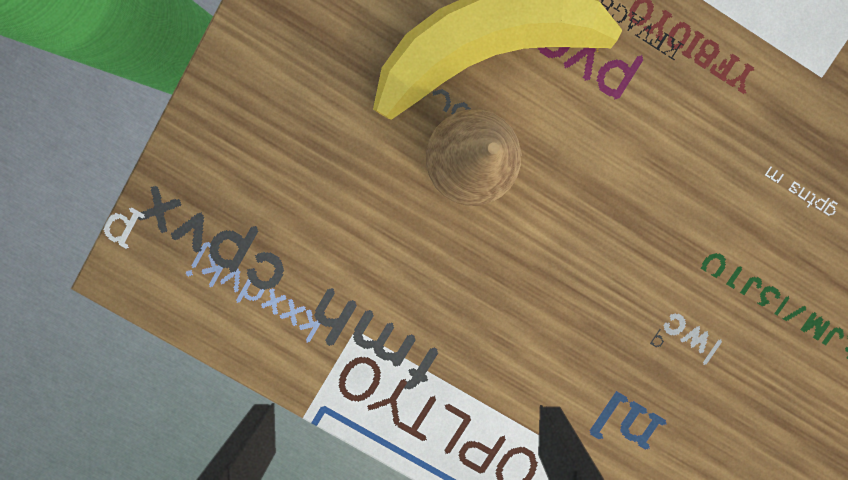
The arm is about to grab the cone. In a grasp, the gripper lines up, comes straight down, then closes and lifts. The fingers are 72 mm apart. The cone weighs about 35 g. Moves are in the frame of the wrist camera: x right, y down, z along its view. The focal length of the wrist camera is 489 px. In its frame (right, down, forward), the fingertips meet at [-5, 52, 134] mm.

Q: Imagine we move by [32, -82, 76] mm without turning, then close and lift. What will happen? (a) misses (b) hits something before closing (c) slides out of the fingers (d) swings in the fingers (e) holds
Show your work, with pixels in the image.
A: Open fingertips: [403, 169] and [571, 170]
Their height above the table: 55 mm
Way in: clear.
The fingers overlap it by 21 mm from their tips.
Width at the pads: 16 mm
Once gripped, the pads press on it about 15° from head-on.
Weight: about 35 g
Center of mass: [477, 156], 4 mm horizontally from the middle of where it's gripped
The pads can hold that.
Answer: e

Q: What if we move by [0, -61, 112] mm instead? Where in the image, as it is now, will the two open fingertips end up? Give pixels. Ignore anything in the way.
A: [343, 221] and [486, 222]

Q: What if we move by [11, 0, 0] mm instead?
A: [315, 427] and [579, 429]
